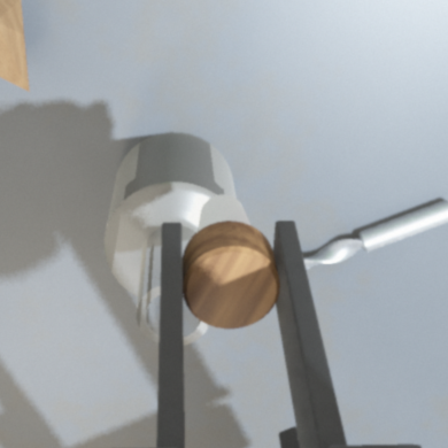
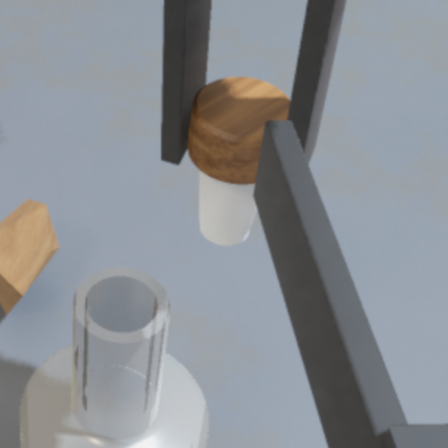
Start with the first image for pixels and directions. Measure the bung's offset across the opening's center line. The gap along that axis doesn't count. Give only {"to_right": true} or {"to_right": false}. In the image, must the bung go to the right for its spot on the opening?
{"to_right": false}

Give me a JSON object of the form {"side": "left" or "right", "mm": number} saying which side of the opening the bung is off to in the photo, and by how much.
{"side": "right", "mm": 15.5}

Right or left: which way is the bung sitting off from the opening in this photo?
right

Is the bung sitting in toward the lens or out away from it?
in

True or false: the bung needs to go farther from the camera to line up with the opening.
True

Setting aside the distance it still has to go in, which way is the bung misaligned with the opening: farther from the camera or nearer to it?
Nearer
